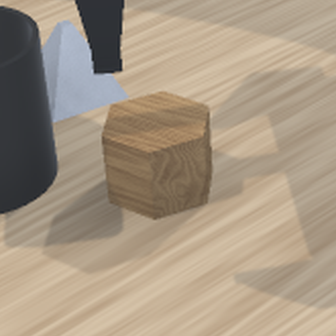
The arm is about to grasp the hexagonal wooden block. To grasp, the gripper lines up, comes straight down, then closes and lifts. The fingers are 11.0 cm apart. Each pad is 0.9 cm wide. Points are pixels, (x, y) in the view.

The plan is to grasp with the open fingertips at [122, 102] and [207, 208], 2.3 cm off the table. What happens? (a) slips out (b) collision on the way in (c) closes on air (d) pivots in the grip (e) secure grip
e
